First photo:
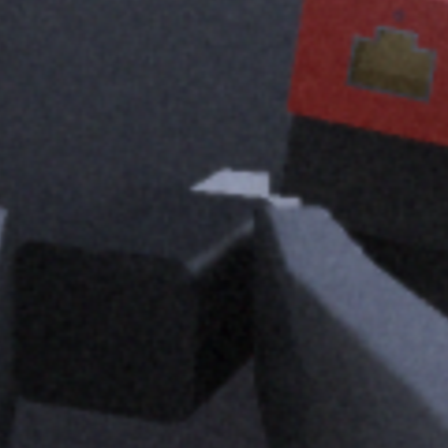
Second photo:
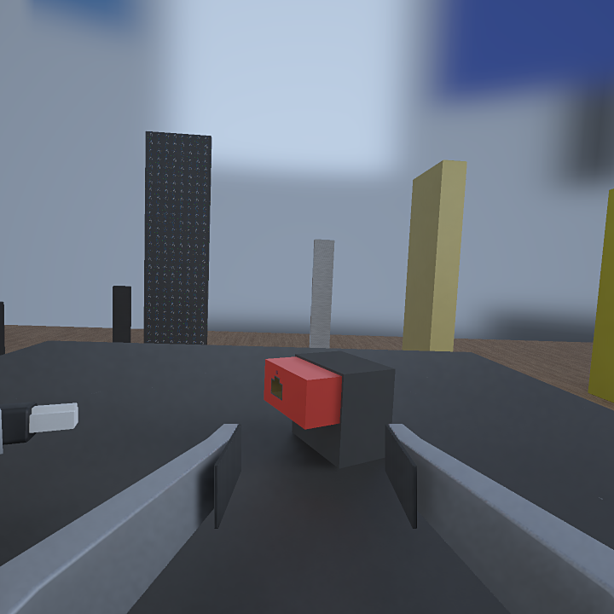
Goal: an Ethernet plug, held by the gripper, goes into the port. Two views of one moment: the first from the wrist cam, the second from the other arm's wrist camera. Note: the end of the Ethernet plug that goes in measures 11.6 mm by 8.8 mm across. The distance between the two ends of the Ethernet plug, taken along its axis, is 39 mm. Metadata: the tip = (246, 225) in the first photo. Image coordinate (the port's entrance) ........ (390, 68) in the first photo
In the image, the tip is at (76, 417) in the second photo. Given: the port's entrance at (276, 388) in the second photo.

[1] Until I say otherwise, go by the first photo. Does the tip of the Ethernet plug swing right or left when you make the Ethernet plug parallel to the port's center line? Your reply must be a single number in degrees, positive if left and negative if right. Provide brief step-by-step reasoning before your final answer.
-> Tip at (246, 225)
30 mm back along its center line: (141, 301)
If it were straight, that would be at (183, 312)
The difference has a component of 42.9 px left
At about 11.31 px/mm, that's 42.9 / 11.31 = 3.8 mm
Its rear end leans asin(3.8 / 30) = 7° that way, so its tip points right
Answer: 7
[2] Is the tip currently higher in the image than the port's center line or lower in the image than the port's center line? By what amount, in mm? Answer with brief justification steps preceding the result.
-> Tip at (246, 225), port at (390, 68)
Gap along the axis ≈ 86.9 mm
Pushed straight in, it lands at (345, 87)
Its miss has a component of 20.9 px down in the image
Scale that way ≈ 6.42 px/mm
Offset = 20.9 / 6.42 = 3.3 mm
Answer: 3.3 mm lower
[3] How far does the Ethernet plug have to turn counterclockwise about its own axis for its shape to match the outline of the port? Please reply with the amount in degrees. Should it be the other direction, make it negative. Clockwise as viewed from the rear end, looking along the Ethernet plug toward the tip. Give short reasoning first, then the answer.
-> Across its tip, its midline runs from (246, 267) to (246, 182)
Matched to the port, that would run from (239, 266) to (252, 183)
So it's rolled about 9° counterclockwise
Answer: -9
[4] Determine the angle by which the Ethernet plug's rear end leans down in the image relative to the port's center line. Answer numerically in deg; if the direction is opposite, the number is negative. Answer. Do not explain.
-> -1
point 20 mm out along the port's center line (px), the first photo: (378, 89)
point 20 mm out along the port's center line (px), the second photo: (238, 393)
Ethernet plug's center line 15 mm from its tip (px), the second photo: (32, 421)
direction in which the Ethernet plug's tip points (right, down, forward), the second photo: [0.92, 0.01, 0.38]
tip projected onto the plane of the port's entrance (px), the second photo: (270, 393)
